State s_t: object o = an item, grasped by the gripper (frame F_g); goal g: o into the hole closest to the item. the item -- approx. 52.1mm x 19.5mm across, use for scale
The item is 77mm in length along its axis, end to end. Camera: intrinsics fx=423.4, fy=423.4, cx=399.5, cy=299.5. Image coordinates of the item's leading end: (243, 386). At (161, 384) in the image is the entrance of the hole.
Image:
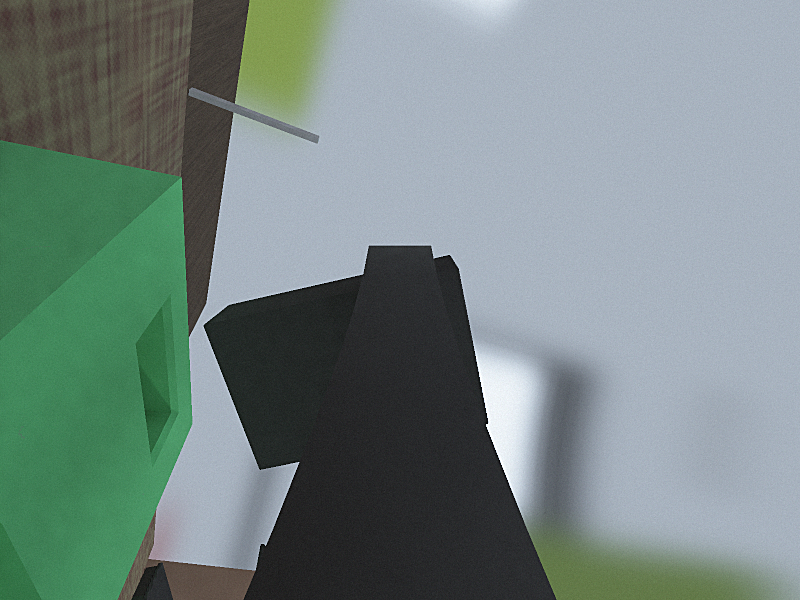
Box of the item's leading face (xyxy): [202, 305, 275, 470]
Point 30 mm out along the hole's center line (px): (255, 395)
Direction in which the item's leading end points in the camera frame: [-0.97, 0.22, 0.06]
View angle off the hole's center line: 73 degrees
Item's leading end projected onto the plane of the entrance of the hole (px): (159, 376)
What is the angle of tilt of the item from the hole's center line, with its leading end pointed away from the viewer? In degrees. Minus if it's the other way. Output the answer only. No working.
19
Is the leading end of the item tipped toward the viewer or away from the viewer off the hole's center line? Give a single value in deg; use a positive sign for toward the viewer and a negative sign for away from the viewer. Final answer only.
-19
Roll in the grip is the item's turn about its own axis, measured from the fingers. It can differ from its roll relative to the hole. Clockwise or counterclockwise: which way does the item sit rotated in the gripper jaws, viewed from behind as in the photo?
Clockwise
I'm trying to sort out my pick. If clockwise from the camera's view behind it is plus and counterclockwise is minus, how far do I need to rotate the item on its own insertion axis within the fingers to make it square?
-19°
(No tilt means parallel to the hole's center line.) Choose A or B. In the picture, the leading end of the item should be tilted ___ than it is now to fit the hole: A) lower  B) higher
B
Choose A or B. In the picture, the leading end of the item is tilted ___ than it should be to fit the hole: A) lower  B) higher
A
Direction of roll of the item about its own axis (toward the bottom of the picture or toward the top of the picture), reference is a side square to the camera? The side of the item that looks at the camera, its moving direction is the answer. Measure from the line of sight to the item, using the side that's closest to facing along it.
Down
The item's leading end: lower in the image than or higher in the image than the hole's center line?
Higher
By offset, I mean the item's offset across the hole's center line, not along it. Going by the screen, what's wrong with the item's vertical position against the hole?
It's high
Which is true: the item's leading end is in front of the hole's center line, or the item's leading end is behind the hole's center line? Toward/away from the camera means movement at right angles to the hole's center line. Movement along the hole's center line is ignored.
In front
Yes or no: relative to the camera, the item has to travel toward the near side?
No
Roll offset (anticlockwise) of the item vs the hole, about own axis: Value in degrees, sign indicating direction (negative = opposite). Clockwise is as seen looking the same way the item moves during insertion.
-18
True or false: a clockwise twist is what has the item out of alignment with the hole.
True
